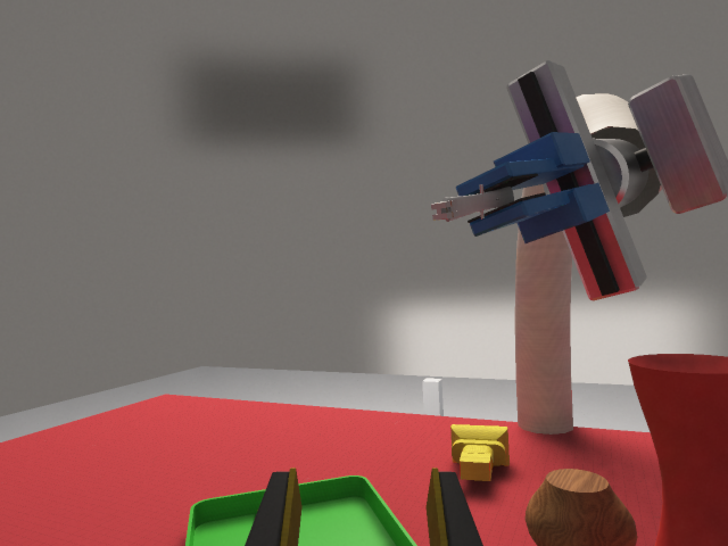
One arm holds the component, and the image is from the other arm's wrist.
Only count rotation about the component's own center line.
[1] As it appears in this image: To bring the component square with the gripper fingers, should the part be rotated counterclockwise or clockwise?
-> Counterclockwise
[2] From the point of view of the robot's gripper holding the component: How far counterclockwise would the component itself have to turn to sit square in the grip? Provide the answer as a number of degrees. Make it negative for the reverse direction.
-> -15
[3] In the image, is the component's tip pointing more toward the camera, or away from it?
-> Toward
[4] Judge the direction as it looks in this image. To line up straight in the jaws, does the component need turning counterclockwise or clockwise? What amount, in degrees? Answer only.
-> Counterclockwise, 15 degrees
